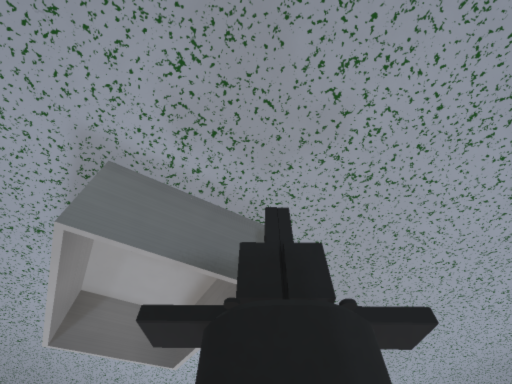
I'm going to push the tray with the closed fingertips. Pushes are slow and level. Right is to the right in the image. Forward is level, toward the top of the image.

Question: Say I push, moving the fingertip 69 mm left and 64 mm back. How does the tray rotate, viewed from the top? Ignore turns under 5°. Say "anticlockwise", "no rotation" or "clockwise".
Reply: no rotation
